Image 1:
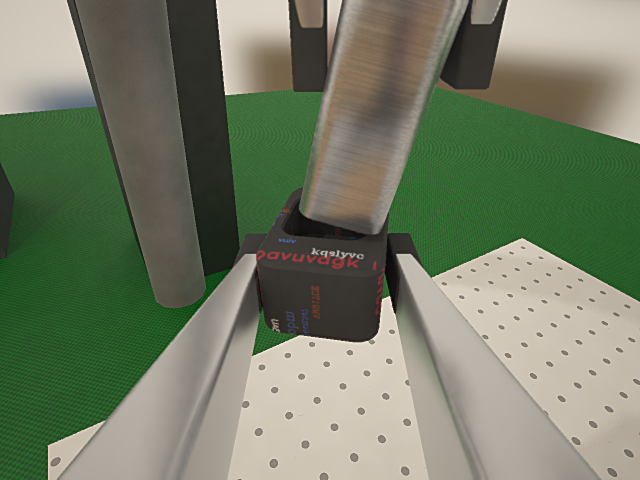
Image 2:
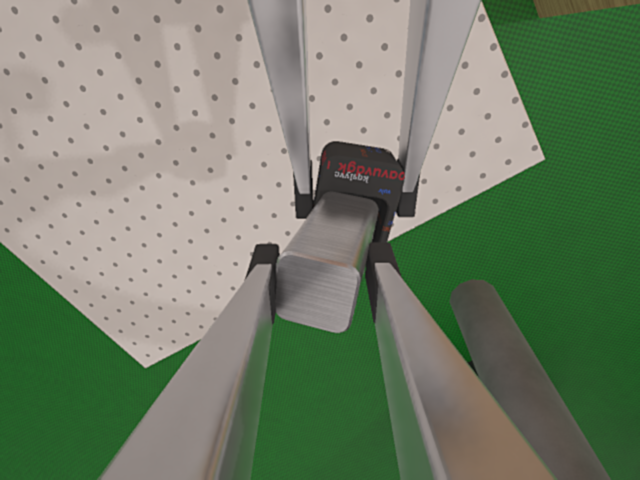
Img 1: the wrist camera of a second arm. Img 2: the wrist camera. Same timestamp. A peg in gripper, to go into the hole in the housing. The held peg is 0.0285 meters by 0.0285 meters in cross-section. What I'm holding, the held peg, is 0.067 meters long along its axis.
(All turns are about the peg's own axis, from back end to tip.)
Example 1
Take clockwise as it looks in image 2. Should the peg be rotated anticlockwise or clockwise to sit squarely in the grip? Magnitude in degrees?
Anticlockwise, 8.5°
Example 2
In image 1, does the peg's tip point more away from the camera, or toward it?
Away
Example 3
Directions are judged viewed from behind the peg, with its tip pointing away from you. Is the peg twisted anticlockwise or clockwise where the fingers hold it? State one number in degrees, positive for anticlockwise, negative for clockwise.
-8.5
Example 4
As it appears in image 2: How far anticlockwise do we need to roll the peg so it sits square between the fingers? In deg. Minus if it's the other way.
8.5
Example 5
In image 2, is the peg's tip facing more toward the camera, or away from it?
Away
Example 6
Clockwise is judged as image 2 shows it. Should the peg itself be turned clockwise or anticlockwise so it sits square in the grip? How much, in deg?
Anticlockwise, 8.5°
